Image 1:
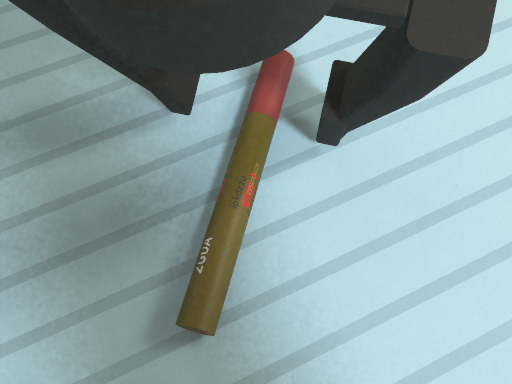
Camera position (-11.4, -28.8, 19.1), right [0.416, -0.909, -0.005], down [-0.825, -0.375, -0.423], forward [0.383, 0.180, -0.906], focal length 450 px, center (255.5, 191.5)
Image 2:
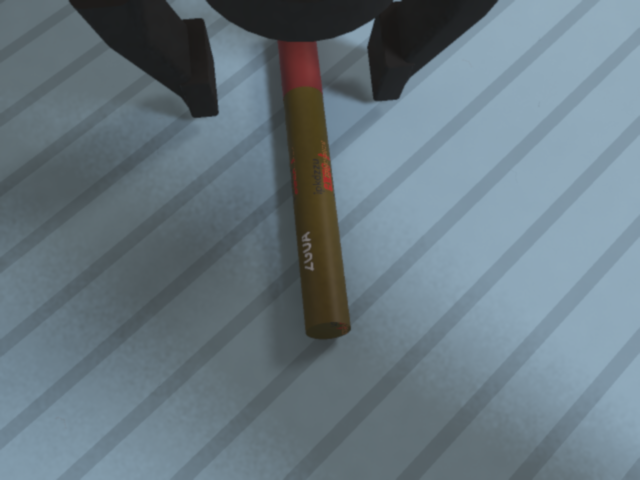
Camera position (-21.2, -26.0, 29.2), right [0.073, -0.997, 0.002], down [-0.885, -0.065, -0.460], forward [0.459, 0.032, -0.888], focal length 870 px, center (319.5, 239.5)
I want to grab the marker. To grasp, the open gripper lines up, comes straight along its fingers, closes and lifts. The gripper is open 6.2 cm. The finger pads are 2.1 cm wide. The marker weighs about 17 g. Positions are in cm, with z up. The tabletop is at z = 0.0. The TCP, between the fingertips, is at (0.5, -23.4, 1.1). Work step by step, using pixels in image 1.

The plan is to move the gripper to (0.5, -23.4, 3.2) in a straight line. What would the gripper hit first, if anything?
Path of the gripper's tip: (257, 104) to (257, 76)
Height above the table: 1.1 cm to 3.2 cm
Nothing is in the way.
Answer: Nothing
